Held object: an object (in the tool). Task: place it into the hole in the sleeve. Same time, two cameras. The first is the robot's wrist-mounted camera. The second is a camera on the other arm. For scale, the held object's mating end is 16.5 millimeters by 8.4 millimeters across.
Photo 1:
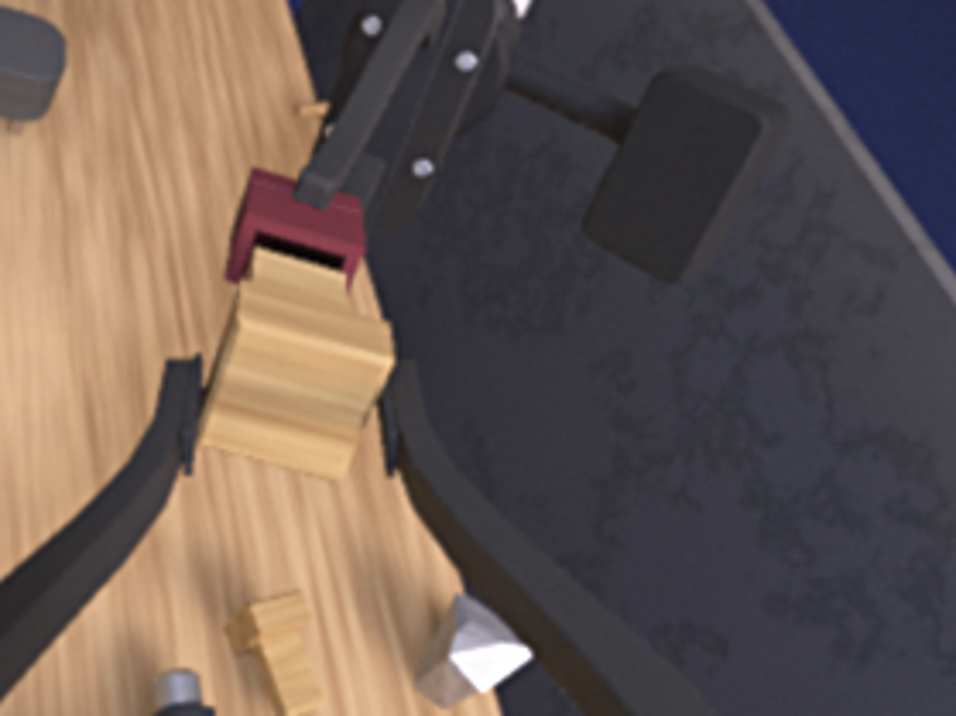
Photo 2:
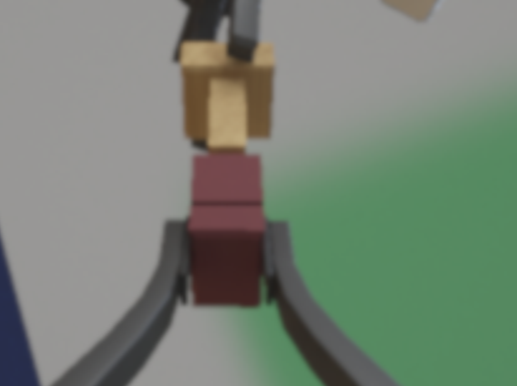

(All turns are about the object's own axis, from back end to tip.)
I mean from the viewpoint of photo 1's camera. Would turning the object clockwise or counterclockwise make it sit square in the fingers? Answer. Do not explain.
counterclockwise

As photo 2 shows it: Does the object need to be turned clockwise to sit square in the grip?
yes
